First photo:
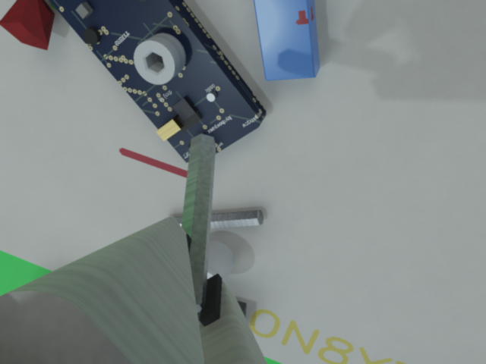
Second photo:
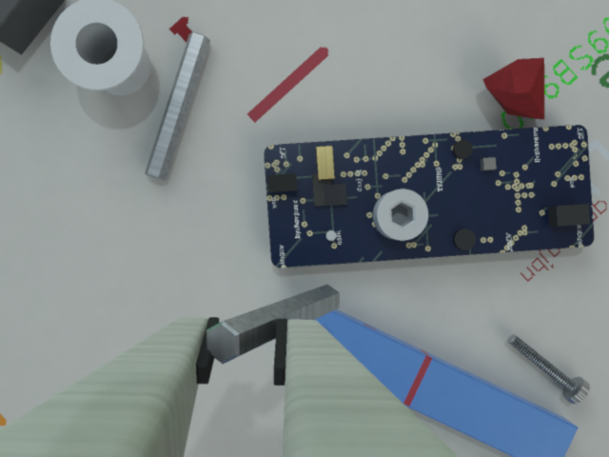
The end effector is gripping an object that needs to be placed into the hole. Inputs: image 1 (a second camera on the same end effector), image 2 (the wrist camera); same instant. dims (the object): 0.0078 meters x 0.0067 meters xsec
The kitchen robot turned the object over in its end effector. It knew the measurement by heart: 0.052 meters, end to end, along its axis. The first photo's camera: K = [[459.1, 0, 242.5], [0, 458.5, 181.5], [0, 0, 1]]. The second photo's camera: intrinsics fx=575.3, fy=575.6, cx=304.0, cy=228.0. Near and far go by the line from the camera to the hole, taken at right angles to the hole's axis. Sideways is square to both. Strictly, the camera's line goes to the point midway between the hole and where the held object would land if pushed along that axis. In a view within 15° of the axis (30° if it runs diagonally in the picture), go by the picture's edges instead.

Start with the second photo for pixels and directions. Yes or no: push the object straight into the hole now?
No. Tilt the object's back end 24° right, pivoting on its tip. Roll it 5° counterclockwise, as seen from its back end. Move the object 26.5 mm right and 22.5 mm up in the image. Then push it straight in.
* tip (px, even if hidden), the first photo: (203, 141)
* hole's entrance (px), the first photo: (154, 63)
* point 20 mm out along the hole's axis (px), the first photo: (127, 82)
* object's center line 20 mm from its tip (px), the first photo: (198, 195)
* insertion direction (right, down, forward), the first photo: [0.29, -0.52, 0.80]
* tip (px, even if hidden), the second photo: (327, 298)
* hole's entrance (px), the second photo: (402, 214)
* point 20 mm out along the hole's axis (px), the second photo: (415, 213)
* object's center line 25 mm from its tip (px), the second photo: (287, 315)
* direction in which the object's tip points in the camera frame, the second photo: [0.40, -0.04, 0.92]
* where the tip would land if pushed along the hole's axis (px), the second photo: (321, 284)
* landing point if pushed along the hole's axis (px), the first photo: (240, 95)
